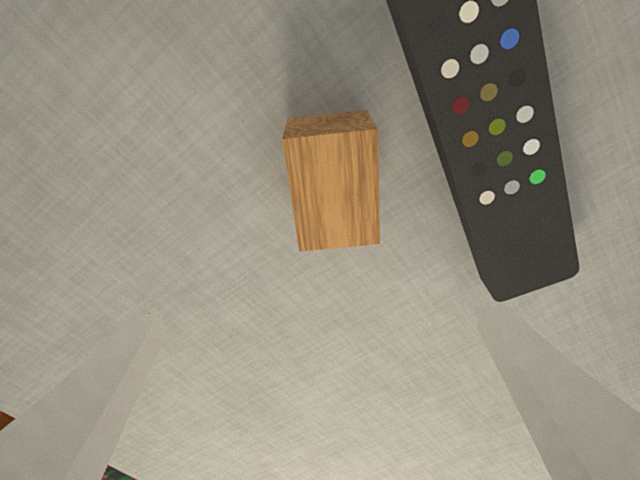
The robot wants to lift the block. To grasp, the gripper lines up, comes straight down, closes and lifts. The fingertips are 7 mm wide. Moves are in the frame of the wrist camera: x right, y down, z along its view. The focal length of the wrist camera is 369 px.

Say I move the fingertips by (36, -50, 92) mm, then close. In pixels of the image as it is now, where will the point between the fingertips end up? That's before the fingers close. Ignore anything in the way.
(394, 176)

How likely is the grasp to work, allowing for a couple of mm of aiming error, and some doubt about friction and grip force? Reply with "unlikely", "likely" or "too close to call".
unlikely
